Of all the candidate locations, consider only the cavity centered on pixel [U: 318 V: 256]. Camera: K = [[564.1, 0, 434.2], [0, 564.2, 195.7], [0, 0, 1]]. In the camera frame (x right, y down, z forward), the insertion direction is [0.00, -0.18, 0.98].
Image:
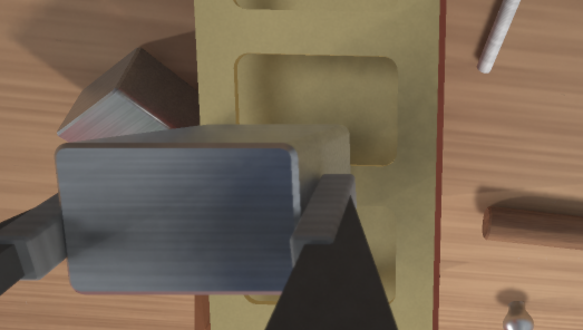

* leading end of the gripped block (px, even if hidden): [276, 173]
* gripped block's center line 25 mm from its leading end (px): [245, 188]
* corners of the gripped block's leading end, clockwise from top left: [201, 127], [346, 127], [348, 217], [208, 217]
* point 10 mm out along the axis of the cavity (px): [310, 267]
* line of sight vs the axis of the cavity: 20 degrees
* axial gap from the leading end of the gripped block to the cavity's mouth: 1.2 mm
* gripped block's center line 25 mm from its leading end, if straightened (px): [245, 188]
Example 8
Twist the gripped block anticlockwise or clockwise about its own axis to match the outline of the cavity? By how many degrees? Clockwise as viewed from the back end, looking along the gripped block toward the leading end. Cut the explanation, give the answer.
clockwise, 1 degree
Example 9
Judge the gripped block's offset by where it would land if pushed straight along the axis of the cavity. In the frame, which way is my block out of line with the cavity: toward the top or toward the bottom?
top
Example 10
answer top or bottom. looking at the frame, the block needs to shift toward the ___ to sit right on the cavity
bottom
